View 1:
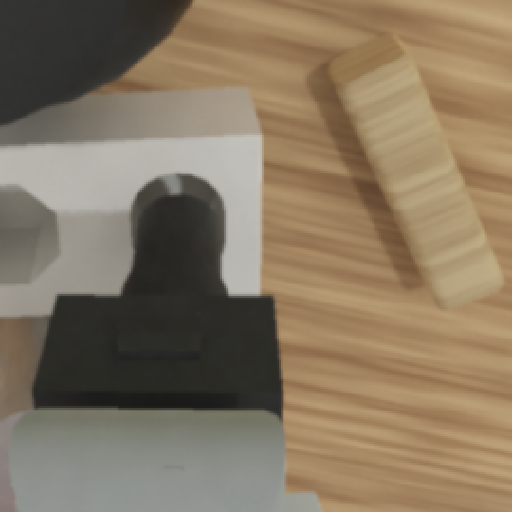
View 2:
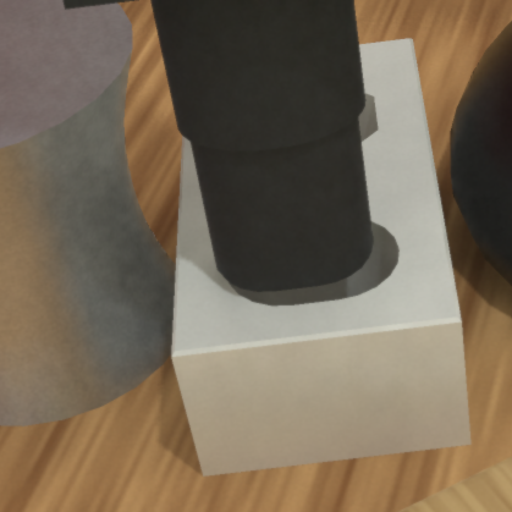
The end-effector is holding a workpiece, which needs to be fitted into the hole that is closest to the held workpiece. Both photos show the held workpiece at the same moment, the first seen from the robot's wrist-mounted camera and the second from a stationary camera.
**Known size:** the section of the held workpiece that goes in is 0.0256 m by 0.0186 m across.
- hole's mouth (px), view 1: (178, 228)
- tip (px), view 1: (179, 241)
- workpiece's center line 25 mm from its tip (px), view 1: (175, 306)
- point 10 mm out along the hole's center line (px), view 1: (179, 252)
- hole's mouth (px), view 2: (312, 260)
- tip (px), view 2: (295, 256)
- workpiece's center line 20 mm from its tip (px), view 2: (277, 148)
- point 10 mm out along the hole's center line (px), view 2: (304, 210)
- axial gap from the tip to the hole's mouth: 1.3 mm
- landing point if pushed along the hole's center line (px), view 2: (296, 262)
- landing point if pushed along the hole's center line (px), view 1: (179, 238)
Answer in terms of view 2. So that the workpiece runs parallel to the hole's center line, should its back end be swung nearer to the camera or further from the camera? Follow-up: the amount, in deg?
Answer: 4 degrees nearer
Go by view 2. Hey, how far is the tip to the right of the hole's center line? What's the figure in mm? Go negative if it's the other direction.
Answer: -2.7
